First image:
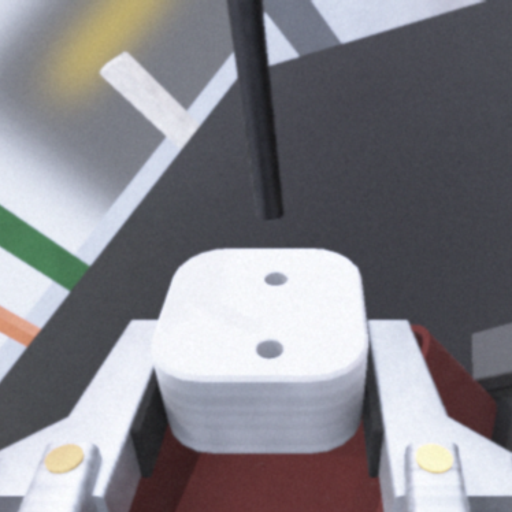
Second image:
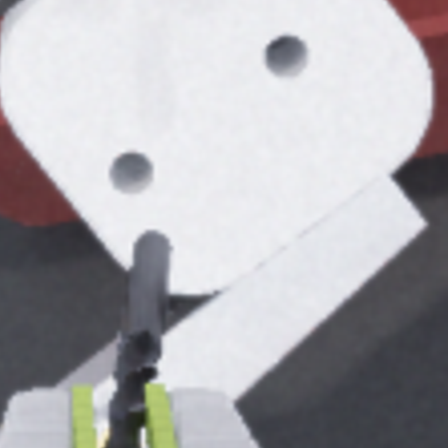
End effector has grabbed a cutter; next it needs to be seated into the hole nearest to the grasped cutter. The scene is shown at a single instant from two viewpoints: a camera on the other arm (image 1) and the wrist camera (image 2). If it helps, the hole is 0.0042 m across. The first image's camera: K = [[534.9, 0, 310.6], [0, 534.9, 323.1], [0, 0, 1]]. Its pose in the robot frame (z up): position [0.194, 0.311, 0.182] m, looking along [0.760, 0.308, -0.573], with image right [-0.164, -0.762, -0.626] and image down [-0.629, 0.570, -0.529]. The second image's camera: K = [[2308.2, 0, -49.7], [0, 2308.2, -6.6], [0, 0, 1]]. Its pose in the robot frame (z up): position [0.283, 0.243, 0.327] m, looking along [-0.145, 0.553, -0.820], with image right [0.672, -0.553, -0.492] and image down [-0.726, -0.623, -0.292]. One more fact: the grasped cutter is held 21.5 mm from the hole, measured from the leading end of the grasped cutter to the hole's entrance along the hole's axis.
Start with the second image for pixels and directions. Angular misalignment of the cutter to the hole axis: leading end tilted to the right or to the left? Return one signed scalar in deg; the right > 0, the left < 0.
5

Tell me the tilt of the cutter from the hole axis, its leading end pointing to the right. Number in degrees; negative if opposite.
5

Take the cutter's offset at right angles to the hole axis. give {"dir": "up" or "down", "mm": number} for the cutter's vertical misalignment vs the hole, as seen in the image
{"dir": "down", "mm": 0.8}

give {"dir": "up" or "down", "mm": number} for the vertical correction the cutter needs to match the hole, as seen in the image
{"dir": "up", "mm": 0.8}
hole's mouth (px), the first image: (270,348)
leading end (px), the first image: (270,215)
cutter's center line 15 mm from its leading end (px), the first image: (255,88)
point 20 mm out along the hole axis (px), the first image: (262,226)
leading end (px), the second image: (153,247)
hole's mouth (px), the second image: (131,173)
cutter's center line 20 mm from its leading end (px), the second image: (143,323)
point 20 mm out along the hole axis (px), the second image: (143,232)
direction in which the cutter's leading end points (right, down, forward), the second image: [0.12, -0.18, 0.98]
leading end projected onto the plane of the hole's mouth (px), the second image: (139,182)
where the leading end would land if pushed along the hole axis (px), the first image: (277,348)
